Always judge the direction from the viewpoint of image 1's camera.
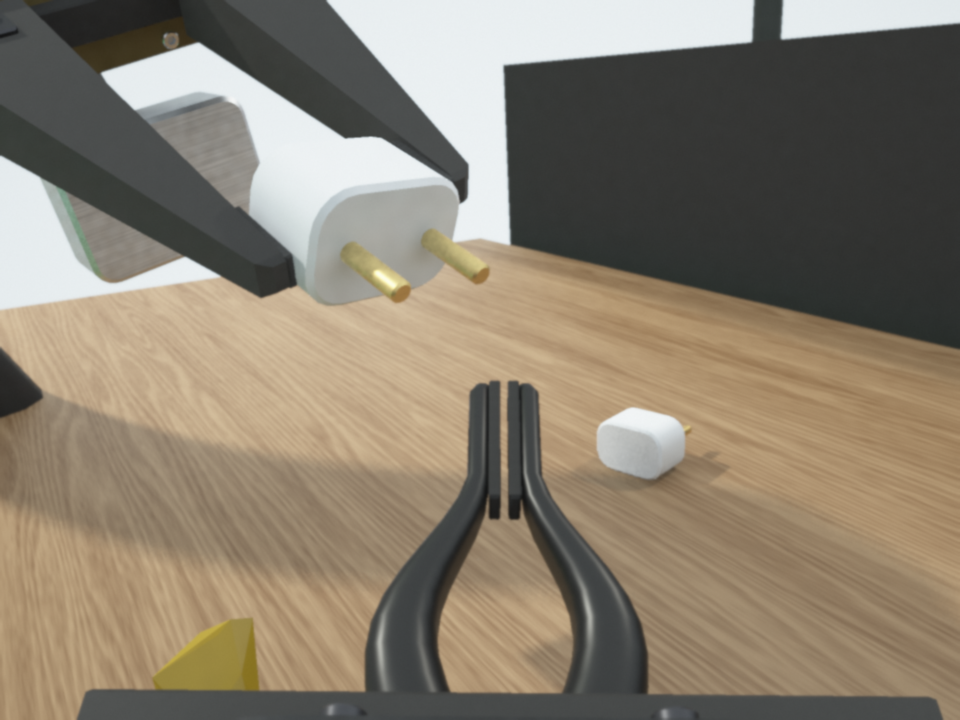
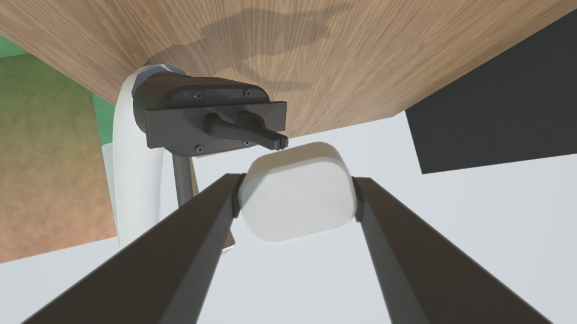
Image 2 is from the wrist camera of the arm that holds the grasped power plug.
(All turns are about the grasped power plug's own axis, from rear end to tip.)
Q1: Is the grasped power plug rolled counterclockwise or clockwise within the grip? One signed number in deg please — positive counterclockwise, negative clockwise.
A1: -16

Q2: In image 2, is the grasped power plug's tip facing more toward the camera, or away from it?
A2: away

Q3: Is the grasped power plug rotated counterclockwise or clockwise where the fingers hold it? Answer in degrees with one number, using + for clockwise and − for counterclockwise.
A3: 16
